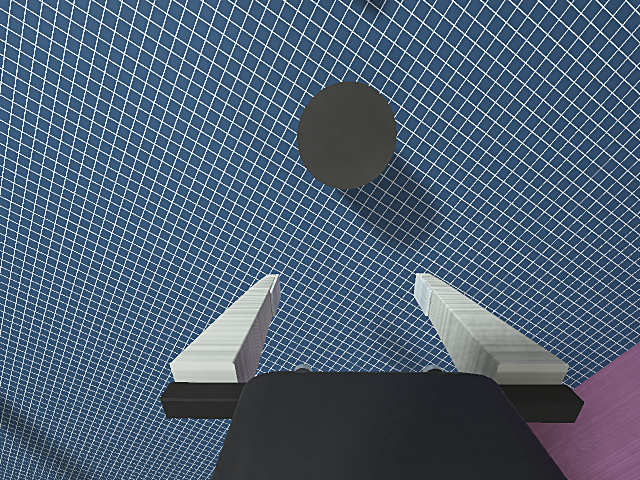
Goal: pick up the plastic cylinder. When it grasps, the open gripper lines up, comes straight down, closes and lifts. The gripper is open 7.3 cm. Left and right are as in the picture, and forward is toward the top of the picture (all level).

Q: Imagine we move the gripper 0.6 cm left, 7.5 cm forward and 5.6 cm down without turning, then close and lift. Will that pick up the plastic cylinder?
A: Yes

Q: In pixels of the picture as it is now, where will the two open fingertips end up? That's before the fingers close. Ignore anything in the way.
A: (280, 140) and (392, 137)

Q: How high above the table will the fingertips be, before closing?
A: 3.9 cm

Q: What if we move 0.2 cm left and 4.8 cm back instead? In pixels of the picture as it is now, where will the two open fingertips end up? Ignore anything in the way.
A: (281, 352) and (401, 352)

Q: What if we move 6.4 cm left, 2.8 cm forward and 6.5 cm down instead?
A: (209, 207) and (304, 206)

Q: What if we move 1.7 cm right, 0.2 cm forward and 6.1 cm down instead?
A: (315, 242) and (410, 241)

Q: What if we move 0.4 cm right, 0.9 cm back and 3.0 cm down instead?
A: (295, 273) and (404, 272)

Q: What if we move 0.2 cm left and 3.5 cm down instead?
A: (286, 258) and (394, 257)

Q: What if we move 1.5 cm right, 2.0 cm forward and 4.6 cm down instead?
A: (312, 225) and (418, 224)

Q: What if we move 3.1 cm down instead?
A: (289, 261) and (399, 260)

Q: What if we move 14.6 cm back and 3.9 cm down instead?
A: (296, 403) and (378, 404)
